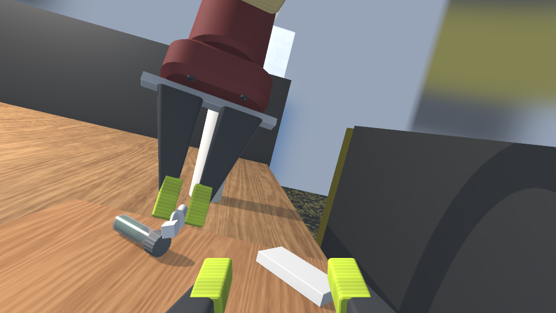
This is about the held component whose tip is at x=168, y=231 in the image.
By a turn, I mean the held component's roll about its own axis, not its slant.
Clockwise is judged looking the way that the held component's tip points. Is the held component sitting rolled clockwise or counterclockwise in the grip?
Clockwise
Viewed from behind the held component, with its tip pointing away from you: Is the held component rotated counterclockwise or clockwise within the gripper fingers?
Clockwise
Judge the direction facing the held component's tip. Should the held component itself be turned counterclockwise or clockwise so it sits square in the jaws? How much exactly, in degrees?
Clockwise, 22°
